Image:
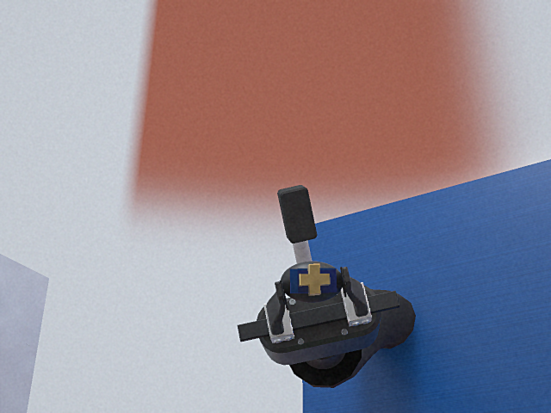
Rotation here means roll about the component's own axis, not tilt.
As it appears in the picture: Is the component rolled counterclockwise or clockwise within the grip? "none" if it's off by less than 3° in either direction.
Clockwise

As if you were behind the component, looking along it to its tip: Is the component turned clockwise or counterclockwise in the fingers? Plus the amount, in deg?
Counterclockwise, 11.0°

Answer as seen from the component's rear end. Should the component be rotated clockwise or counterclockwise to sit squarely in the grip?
Clockwise
